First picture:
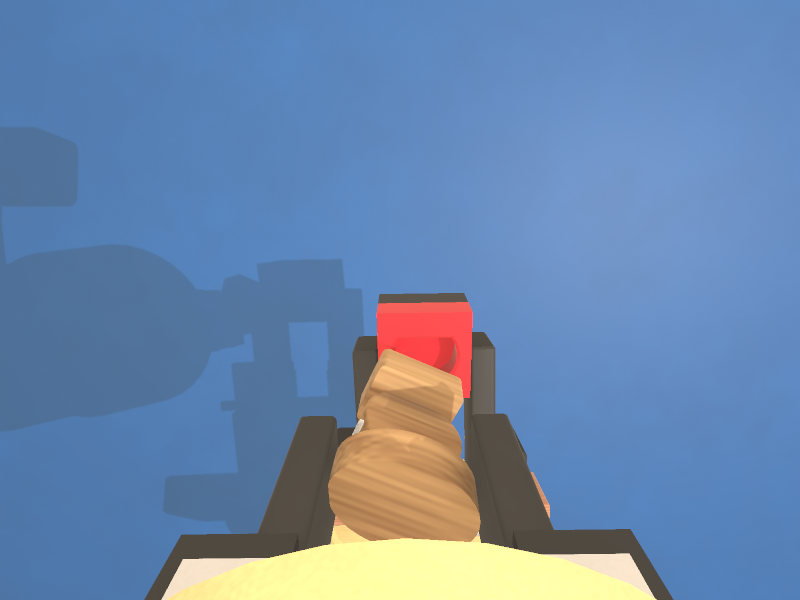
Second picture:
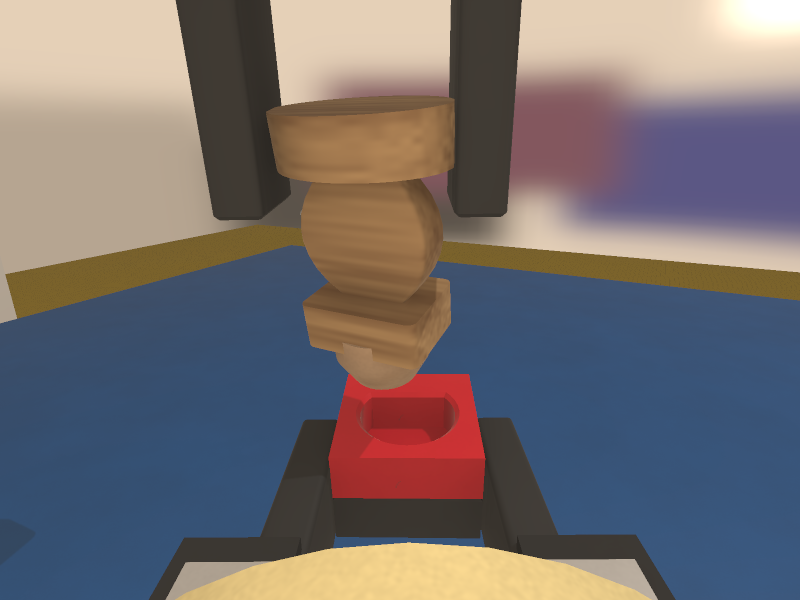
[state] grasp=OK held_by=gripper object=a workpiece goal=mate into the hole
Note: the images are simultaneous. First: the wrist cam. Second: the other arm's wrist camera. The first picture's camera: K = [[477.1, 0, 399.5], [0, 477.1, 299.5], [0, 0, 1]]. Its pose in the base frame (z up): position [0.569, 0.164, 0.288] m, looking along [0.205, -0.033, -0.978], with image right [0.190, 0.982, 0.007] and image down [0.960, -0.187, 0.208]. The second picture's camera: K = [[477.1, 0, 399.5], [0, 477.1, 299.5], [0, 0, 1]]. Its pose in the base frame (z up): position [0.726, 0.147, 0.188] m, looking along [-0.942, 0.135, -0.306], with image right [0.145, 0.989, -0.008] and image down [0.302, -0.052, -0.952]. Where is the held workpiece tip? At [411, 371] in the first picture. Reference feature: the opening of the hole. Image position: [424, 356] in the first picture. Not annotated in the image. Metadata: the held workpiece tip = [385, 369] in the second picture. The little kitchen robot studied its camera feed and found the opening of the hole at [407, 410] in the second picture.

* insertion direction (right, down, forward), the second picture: [0.02, 0.92, 0.39]

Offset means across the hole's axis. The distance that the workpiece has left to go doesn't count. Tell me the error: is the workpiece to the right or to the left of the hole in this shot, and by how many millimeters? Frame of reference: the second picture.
To the left, 4.9 millimeters

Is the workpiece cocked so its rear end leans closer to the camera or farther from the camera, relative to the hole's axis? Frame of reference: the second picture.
closer
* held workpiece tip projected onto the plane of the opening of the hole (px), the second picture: [387, 410]
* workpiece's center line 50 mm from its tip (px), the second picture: [361, 149]
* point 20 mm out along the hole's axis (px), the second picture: [406, 337]
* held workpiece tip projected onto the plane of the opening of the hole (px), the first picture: [410, 357]

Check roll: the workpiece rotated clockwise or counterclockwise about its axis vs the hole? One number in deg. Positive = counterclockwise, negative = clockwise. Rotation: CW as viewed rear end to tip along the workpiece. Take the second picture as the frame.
-25

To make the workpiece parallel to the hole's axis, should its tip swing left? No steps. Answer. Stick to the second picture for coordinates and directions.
yes
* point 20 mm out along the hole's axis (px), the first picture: [427, 382]
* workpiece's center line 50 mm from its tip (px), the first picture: [405, 483]

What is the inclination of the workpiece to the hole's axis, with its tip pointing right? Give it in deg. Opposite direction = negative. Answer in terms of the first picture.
+3

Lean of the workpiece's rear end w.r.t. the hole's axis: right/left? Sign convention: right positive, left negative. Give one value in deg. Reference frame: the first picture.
-3
